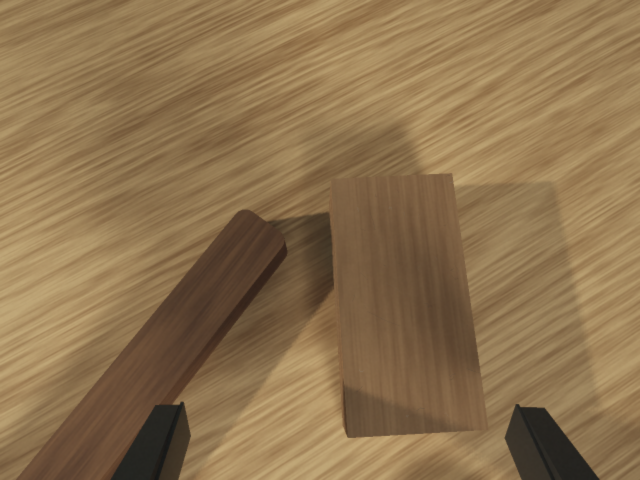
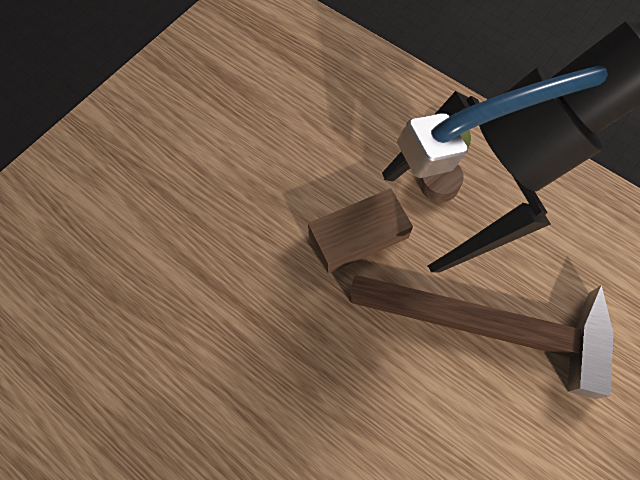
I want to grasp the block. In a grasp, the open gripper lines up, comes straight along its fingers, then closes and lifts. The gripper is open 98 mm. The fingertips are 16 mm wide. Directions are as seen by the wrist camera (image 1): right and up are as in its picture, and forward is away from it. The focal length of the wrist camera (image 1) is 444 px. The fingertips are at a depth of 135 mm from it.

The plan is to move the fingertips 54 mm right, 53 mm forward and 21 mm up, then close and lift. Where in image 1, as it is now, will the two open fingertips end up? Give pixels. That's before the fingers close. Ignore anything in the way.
(351, 319) and (582, 321)

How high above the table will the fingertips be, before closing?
4 mm

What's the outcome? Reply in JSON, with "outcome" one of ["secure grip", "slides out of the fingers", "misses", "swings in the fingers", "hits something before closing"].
{"outcome": "hits something before closing"}
